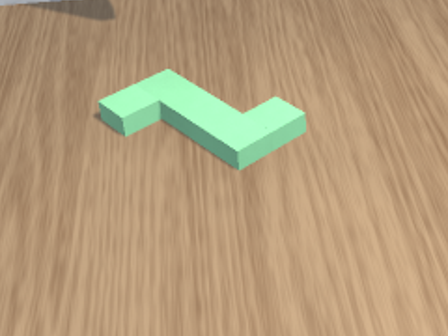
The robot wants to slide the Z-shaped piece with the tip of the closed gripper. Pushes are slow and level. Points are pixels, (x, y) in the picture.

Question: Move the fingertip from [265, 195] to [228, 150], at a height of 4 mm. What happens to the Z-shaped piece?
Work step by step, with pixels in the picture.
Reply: In the picture, it goes mostly up.
The center of mass is at [201, 116].
The push's line passes through the center of mass.
Pushing up, through the center of mass, slides it with almost no turn.
Answer: It slides along with almost no turn.
